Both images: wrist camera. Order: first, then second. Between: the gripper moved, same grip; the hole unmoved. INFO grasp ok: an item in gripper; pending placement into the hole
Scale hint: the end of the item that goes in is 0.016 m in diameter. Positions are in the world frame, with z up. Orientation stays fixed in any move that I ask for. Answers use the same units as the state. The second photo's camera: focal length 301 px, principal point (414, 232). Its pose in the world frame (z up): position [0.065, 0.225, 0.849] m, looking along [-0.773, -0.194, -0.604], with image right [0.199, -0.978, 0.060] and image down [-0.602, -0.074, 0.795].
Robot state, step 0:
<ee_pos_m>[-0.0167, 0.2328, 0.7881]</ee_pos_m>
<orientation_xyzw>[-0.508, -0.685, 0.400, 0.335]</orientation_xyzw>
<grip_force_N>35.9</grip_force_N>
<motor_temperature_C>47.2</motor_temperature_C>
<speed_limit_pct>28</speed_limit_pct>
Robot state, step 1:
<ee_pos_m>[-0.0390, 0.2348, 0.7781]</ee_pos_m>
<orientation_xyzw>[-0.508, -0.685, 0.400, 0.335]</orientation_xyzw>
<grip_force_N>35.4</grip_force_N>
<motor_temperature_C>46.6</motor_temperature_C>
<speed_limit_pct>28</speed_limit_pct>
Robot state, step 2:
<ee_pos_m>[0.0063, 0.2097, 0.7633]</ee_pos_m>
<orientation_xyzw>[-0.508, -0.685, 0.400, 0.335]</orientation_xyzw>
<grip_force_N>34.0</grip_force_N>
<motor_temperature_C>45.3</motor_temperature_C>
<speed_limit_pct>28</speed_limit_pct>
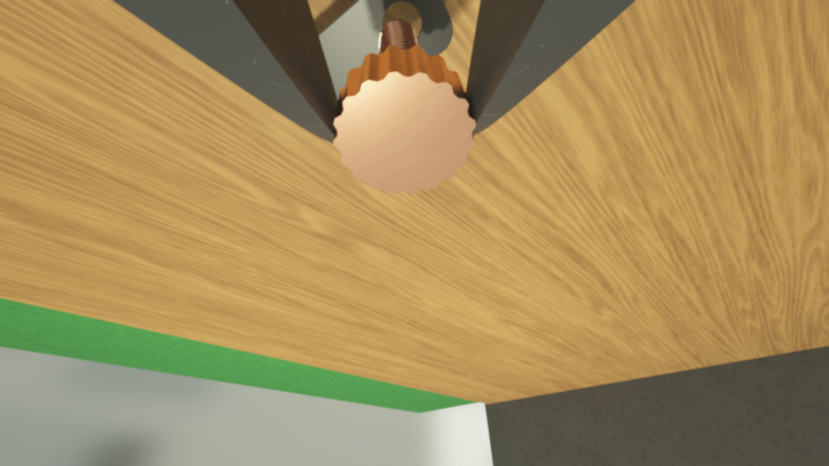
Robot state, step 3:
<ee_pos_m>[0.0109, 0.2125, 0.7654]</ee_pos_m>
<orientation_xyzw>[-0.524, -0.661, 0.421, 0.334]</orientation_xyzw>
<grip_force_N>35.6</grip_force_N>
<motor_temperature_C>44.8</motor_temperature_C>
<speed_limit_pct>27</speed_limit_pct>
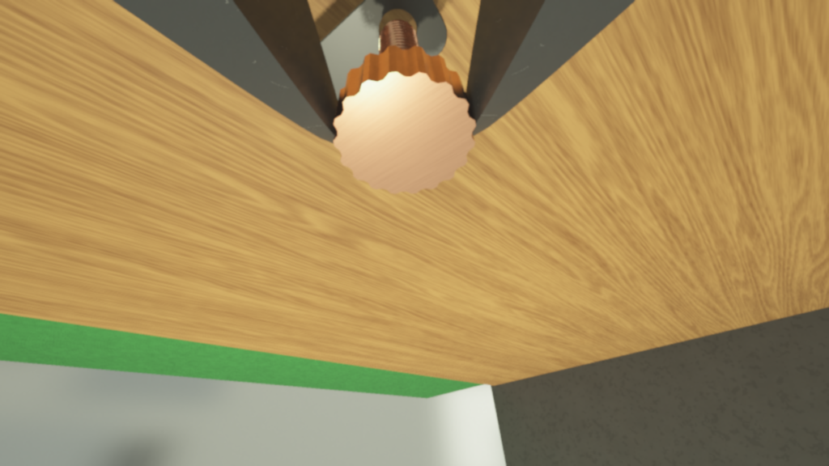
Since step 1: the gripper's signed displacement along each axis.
[0.0499, -0.0223, -0.0127]

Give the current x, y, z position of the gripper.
[0.0109, 0.2125, 0.7654]
